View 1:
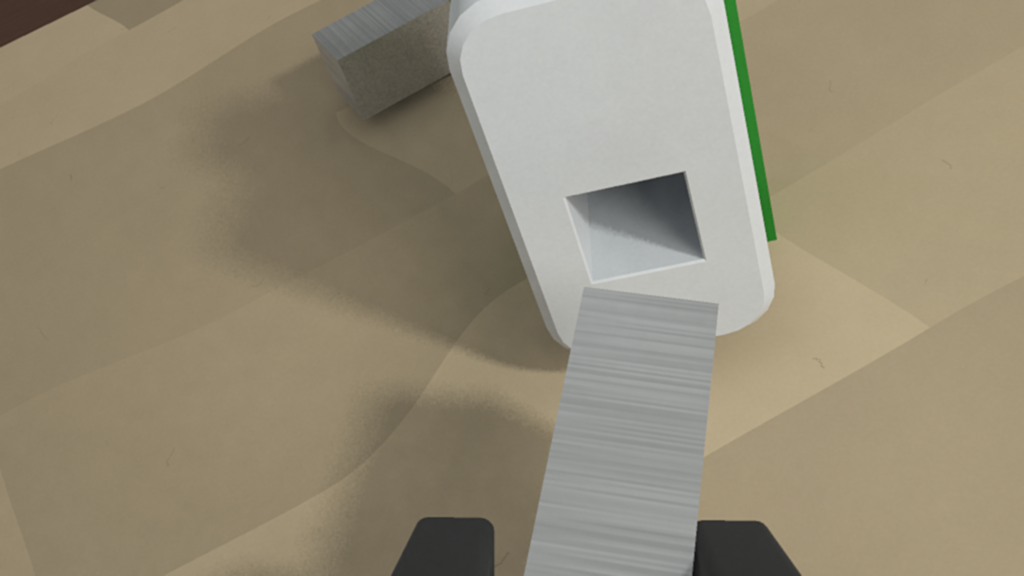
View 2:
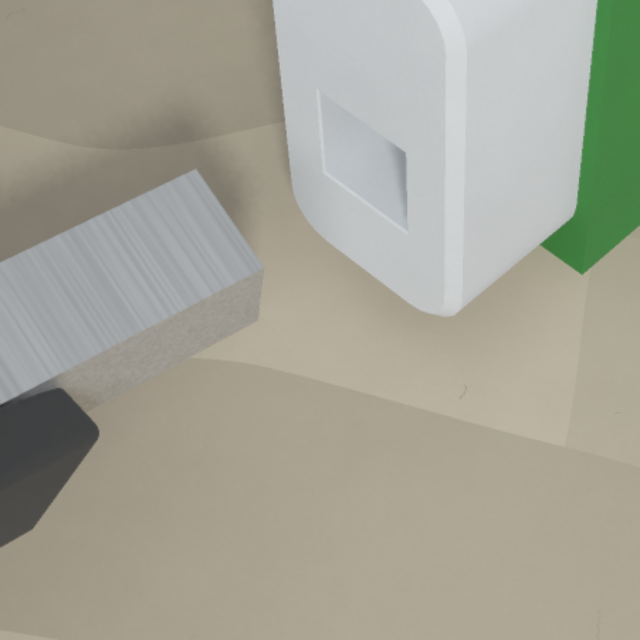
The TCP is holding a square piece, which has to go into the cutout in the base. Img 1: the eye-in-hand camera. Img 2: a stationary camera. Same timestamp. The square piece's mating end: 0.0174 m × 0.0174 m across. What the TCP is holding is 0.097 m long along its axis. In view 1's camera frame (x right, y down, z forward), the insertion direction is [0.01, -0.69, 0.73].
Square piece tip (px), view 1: (646, 339)
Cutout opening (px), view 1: (636, 230)
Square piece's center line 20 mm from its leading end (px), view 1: (628, 460)
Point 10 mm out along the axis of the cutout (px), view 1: (641, 274)
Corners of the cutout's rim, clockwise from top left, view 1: (565, 198), (683, 173), (704, 260), (592, 282)
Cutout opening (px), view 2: (362, 163)
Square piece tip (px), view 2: (227, 246)
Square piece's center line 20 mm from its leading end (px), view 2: (98, 312)
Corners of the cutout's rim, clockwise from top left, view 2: (317, 91), (404, 153), (406, 232), (324, 172)
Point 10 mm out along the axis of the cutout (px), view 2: (313, 198)
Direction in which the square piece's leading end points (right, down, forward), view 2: [0.78, -0.46, 0.43]
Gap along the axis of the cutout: 0.0264 m
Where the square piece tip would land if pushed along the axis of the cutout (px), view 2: (362, 148)
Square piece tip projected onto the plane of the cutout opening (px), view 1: (633, 213)
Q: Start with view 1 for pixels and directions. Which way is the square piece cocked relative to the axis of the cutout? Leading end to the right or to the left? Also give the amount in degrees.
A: 11 degrees right
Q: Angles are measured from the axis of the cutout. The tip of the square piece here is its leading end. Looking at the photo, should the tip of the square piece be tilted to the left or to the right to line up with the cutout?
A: To the left.
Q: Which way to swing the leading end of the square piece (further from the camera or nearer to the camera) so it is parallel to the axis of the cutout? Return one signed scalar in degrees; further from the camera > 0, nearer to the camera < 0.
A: 2
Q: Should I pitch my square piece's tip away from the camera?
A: Yes.
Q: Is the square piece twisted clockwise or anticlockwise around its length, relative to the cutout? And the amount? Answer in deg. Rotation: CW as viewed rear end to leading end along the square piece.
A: 15 degrees clockwise
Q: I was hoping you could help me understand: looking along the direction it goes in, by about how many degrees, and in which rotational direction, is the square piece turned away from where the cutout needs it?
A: 15° clockwise
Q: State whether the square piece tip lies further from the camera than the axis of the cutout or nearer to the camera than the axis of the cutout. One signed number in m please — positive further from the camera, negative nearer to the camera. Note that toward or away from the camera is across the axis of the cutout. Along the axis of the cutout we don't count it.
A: -0.0033
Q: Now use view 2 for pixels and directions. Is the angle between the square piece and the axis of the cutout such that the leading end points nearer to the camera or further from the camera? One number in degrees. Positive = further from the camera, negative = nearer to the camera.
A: -7
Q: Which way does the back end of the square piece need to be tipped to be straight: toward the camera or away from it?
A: The back end needs to be tipped toward the camera.
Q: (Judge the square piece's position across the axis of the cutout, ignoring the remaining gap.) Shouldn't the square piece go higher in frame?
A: No
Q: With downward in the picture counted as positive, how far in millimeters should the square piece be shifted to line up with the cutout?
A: +1.7 mm
